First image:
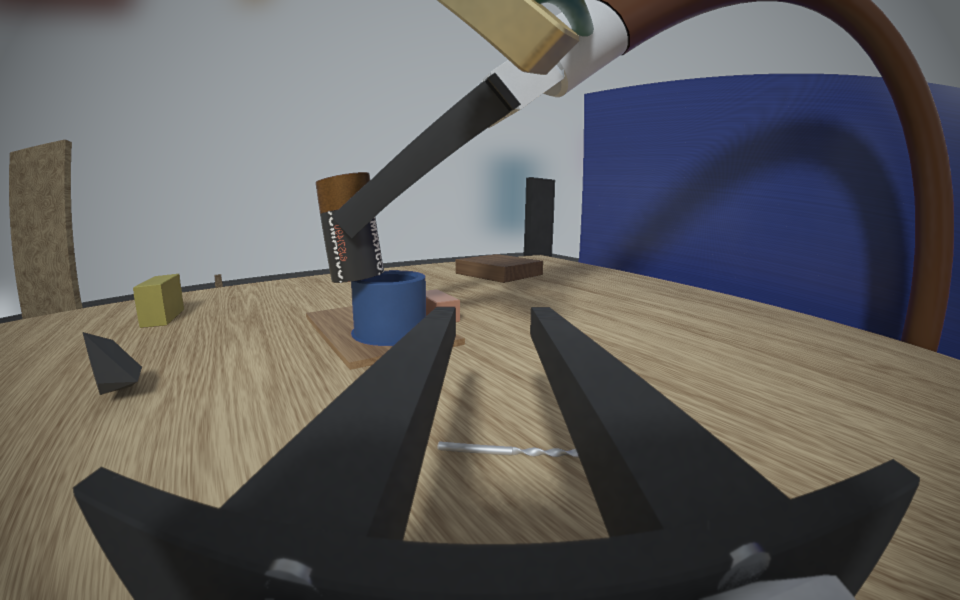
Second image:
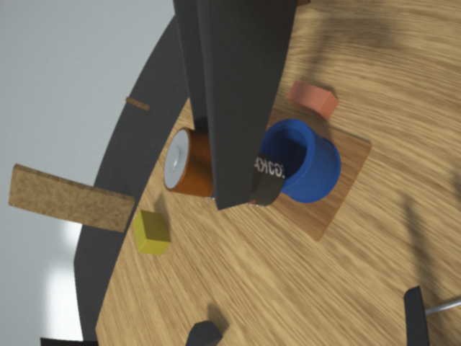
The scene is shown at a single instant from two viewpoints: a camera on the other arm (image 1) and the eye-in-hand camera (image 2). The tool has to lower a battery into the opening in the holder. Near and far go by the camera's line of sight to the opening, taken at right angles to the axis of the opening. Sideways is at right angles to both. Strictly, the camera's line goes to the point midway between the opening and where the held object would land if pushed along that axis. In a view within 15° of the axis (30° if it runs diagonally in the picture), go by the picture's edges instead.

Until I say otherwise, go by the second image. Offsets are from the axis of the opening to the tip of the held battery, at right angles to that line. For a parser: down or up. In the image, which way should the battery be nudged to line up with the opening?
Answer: up
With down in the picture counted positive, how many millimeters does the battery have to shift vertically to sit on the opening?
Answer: -20.9 mm
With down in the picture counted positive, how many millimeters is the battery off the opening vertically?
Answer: 20.9 mm
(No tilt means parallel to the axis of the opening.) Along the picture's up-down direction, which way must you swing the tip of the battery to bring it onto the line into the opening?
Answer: Downward
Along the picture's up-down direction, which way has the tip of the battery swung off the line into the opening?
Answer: Upward
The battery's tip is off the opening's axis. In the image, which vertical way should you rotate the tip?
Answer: Down
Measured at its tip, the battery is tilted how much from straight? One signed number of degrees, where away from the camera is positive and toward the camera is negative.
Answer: -5°
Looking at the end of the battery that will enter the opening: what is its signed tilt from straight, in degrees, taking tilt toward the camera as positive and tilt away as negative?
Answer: 5°
